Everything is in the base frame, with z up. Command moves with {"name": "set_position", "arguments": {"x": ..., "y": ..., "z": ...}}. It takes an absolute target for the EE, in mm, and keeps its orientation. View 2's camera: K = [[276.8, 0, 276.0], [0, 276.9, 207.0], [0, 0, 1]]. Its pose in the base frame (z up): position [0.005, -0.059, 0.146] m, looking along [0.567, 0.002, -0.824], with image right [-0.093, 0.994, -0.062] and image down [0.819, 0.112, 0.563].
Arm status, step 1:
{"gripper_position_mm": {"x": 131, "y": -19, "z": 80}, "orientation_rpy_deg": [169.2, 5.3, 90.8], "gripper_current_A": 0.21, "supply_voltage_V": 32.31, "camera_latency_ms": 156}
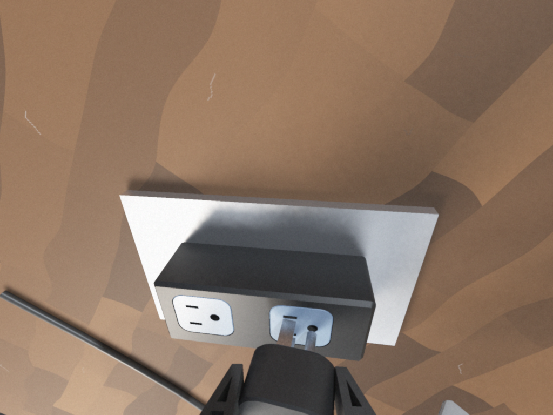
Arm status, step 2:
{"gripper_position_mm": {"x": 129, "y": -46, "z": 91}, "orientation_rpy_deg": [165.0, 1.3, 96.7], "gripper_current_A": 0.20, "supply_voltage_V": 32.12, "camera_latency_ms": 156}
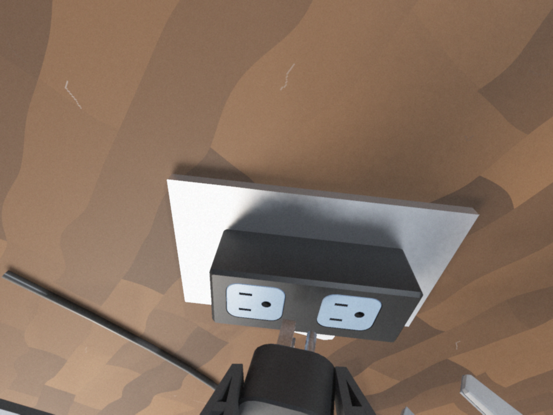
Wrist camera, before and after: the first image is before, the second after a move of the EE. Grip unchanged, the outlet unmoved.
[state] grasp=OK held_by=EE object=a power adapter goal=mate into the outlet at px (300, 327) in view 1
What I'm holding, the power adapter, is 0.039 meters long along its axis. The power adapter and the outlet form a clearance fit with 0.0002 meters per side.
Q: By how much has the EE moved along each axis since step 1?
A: {"x": -2, "y": -27, "z": 11}
